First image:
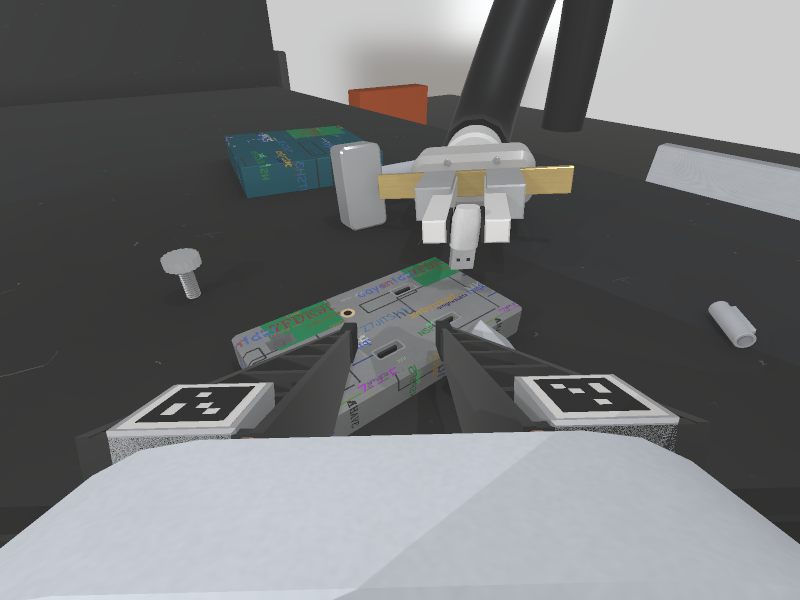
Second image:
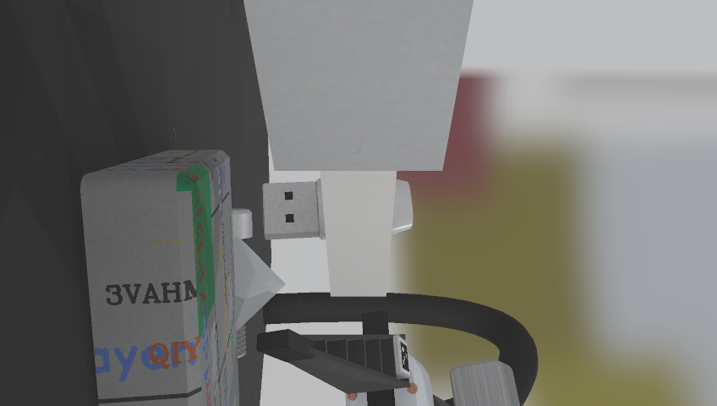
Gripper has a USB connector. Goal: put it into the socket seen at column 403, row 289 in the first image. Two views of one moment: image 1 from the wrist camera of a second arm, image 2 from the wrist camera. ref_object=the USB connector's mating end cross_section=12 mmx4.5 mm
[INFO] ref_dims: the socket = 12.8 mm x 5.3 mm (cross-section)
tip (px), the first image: [460, 267]
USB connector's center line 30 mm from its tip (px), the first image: [467, 212]
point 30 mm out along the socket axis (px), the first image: [404, 237]
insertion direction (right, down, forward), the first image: [-0.01, 0.81, 0.59]
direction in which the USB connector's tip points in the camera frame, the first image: [-0.02, 0.82, 0.57]
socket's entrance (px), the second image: [214, 357]
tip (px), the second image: [263, 211]
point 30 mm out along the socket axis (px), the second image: [360, 348]
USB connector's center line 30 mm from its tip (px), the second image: [395, 205]
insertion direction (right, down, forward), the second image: [-0.99, 0.02, -0.14]
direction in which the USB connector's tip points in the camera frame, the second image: [-0.99, 0.05, -0.12]
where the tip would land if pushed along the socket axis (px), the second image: [216, 212]
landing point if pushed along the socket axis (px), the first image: [458, 283]
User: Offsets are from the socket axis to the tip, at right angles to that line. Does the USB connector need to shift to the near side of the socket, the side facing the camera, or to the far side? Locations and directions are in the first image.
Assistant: near
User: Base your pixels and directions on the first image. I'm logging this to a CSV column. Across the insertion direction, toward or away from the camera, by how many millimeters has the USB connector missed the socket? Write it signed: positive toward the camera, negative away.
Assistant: -8.8
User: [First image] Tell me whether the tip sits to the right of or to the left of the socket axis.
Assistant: right
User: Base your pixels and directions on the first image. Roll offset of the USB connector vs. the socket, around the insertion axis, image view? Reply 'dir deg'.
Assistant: cw 30
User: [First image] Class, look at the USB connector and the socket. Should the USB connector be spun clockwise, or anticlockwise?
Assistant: anticlockwise
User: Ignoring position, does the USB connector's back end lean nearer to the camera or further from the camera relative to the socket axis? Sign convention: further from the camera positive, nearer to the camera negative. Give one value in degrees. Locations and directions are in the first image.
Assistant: 2
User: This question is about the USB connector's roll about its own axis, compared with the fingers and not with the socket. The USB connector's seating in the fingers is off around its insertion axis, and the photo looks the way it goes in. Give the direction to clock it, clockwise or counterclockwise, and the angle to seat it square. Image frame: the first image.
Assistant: clockwise, 18°
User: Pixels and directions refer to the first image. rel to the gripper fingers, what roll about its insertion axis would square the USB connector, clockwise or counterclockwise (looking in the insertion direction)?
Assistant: clockwise
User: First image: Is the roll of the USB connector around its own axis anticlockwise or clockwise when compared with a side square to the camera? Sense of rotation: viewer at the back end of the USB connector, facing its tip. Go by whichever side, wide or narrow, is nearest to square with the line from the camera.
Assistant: anticlockwise
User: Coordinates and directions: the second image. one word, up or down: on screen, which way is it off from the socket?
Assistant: up
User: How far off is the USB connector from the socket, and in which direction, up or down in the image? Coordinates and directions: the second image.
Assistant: 30.2 mm up
